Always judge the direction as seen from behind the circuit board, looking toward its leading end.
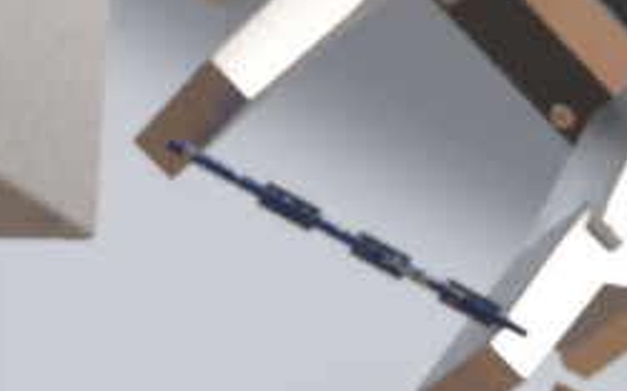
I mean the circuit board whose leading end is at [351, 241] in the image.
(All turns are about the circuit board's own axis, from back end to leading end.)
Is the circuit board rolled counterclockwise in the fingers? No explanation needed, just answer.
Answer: No
